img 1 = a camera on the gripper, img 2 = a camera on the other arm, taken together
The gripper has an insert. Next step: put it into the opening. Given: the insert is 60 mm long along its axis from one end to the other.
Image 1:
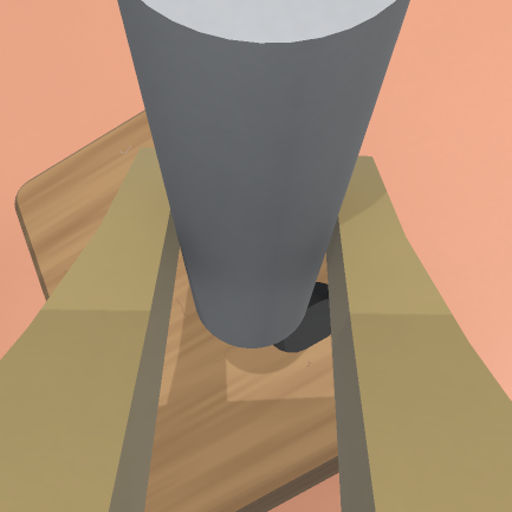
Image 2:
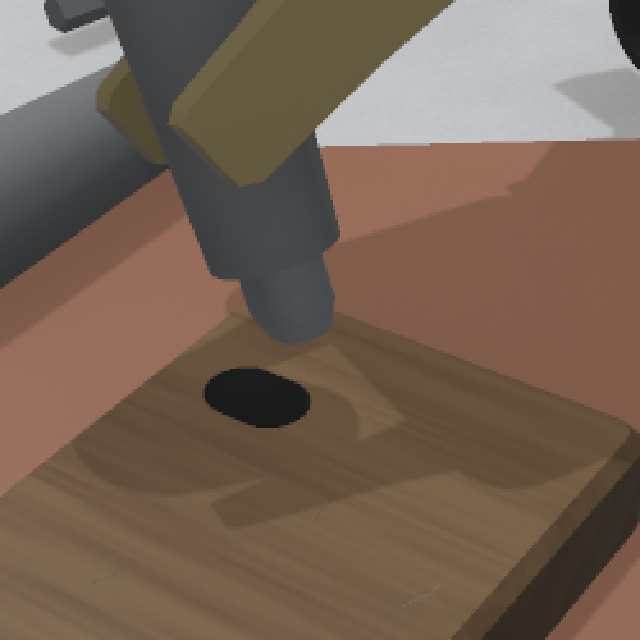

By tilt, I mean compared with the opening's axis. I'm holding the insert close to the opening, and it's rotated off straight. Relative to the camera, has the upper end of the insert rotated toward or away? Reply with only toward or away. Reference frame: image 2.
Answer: away
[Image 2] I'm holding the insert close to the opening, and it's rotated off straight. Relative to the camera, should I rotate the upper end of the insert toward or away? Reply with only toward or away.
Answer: toward
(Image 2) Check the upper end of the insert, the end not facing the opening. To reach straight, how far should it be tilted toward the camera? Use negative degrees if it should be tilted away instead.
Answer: 16°
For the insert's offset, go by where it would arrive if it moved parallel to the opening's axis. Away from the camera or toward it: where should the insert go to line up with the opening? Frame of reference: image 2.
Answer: Away from it
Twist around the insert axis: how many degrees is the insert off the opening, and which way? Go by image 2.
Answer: 26°, clockwise
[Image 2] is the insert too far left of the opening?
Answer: no
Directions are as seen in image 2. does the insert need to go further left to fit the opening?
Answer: yes
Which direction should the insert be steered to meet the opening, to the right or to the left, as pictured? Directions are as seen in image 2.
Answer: It should be steered to the left.
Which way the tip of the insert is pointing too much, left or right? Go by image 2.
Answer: It points too much to the right.
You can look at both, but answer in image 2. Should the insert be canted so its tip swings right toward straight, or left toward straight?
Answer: Left
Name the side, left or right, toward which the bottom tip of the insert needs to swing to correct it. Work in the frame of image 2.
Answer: left
